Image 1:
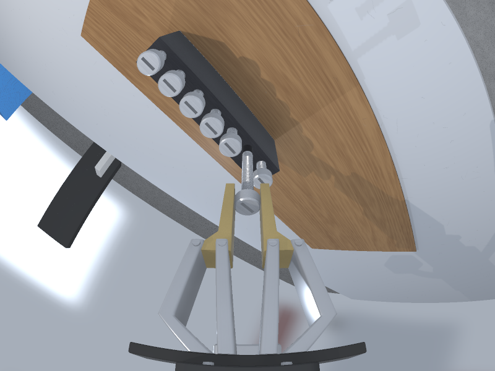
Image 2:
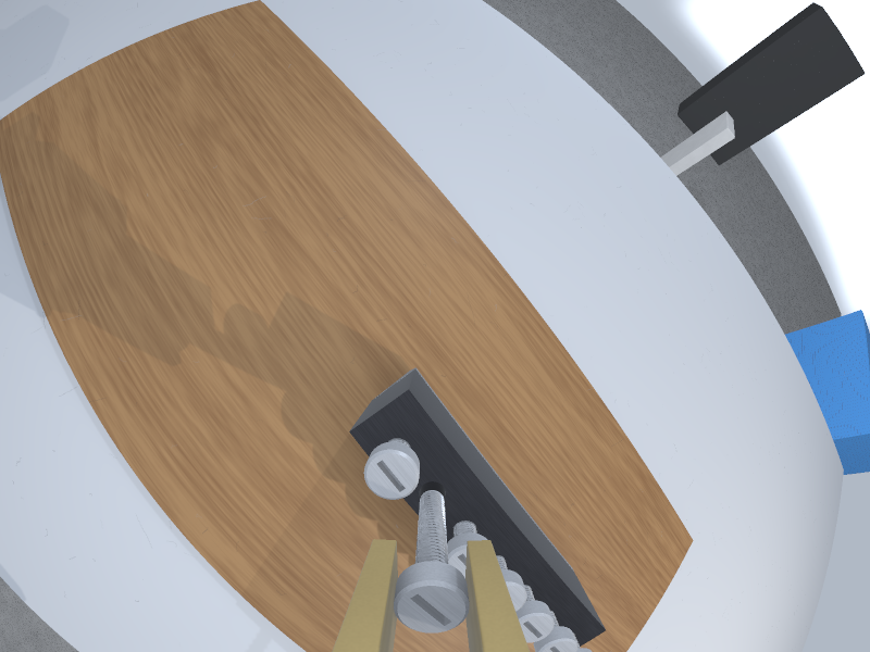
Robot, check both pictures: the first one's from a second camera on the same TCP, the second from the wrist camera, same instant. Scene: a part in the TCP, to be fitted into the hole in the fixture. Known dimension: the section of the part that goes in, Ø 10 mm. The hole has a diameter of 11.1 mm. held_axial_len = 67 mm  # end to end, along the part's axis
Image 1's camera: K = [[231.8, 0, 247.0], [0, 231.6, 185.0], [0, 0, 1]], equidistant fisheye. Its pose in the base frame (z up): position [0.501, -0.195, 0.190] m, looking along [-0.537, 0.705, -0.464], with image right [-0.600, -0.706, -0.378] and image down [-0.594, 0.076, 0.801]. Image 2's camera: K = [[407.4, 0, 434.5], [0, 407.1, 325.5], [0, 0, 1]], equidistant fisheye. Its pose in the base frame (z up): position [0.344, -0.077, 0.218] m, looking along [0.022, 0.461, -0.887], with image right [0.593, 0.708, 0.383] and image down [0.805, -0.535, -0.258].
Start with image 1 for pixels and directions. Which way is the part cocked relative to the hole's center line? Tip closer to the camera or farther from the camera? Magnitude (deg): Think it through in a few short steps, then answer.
If it were straight, the part would be seen about 35° from end-on
It's seen about 35° from end-on
Its back end leans 35 - 35 = 0°
Answer: 0 deg

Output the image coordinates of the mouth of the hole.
x=247, y=149

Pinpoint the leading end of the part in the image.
x=247, y=154

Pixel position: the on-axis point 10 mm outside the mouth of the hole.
x=247, y=155

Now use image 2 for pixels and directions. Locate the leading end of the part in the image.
x=432, y=500

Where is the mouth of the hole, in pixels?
x=432, y=493

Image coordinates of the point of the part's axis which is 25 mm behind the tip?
x=431, y=531

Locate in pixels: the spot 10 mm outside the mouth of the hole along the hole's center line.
x=432, y=504

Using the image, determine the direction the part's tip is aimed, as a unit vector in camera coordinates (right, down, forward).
[0.00, -0.02, 1.00]

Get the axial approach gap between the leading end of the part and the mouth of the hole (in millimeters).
8.2

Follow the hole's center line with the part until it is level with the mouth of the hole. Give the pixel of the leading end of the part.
x=432, y=492

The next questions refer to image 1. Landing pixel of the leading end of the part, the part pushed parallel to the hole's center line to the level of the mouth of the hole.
x=247, y=150
